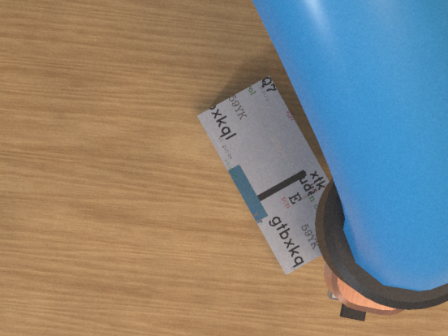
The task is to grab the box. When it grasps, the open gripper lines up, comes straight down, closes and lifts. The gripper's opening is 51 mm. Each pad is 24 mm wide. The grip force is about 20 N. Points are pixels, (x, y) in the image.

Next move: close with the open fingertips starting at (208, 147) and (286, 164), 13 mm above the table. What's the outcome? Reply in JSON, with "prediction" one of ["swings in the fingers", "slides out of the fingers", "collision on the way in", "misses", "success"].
{"prediction": "collision on the way in"}
